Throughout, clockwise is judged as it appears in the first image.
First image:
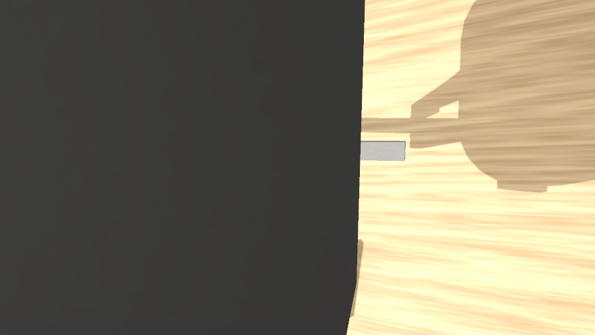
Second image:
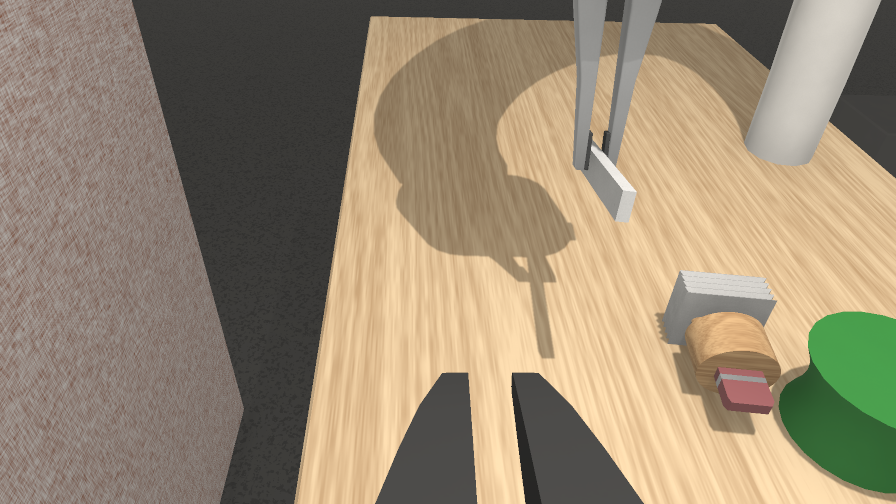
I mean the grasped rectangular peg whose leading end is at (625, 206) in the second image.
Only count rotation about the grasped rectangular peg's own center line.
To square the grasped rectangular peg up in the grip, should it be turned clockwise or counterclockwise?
Clockwise

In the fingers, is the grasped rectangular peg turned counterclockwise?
Yes
